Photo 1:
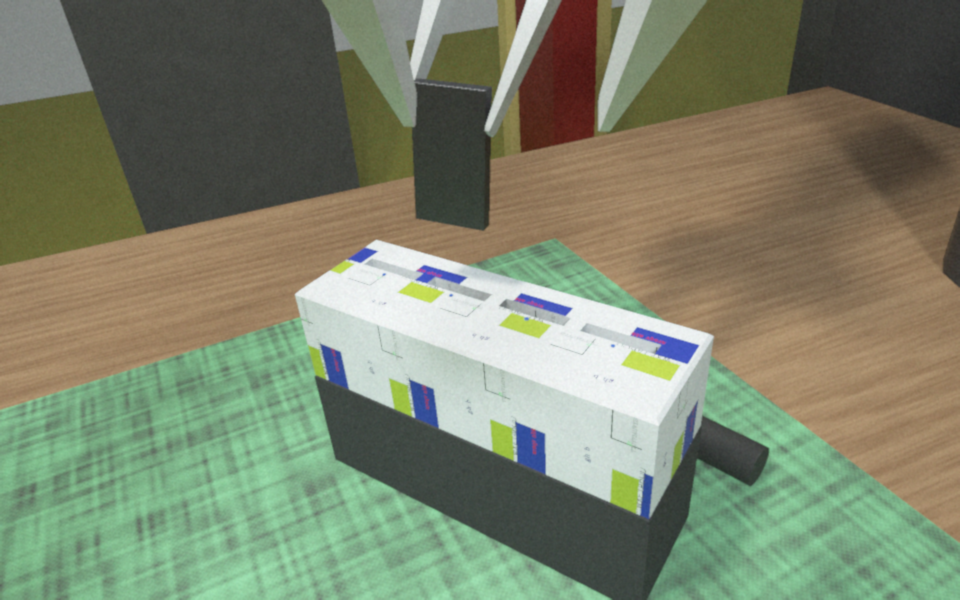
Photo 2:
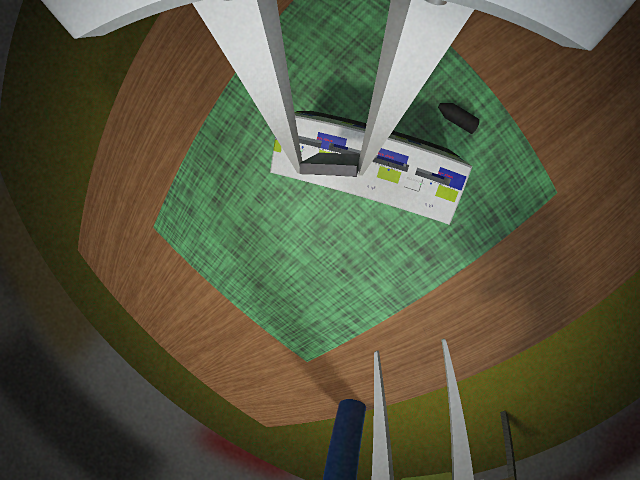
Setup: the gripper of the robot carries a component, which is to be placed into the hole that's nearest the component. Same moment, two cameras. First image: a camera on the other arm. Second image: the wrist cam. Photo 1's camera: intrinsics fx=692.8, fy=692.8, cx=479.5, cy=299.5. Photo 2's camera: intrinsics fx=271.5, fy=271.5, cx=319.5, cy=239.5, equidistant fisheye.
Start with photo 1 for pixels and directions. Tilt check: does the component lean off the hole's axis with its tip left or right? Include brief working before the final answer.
Tip at (452, 222)
50 mm back along its center line: (450, 102)
If it were straight, that would be at (440, 103)
The difference has a component of 10.2 px right
At about 2.63 px/mm, that's 10.2 / 2.63 = 3.9 mm
Its rear end leans asin(3.9 / 50) = 4° that way, so its tip points left
=> left

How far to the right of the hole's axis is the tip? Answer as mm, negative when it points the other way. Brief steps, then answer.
Tip at (452, 222), hole at (459, 289)
Gap along the axis ≈ 33.3 mm
Pushed straight in, it lands at (458, 289)
Its miss has a component of 0.2 px left
Scale that way ≈ 2.25 px/mm
Offset = 0.2 / 2.25 = 0.1 mm
=> -0.1

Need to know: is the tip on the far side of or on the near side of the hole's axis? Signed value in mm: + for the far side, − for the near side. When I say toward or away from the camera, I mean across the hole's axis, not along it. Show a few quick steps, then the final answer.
Tip at (452, 222), hole at (459, 289)
Gap along the axis ≈ 33.3 mm
Pushed straight in, it lands at (458, 289)
Its miss has a component of 0.1 px to the near side
Scale that way ≈ 1.2 px/mm
Offset = 0.1 / 1.2 = 0.1 mm
=> -0.1

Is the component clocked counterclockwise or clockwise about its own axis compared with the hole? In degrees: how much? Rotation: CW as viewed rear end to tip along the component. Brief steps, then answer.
Across its tip, its midline runs from (418, 216) to (486, 228)
Matched to the hole, that would run from (422, 213) to (483, 231)
So it's rolled about 12° counterclockwise
=> counterclockwise, 12°
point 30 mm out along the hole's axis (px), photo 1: (453, 229)
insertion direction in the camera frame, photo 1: [0.07, 0.83, 0.55]
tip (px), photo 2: (339, 157)
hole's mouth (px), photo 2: (346, 150)
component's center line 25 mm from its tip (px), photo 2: (335, 161)
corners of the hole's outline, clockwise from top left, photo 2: (329, 142), (365, 151), (363, 159), (328, 150)
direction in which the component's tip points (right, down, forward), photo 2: [0.18, -0.40, 0.90]
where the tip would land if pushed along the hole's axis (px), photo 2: (346, 150)

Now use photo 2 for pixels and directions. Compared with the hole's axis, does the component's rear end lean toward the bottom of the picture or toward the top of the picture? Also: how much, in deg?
up, 3°
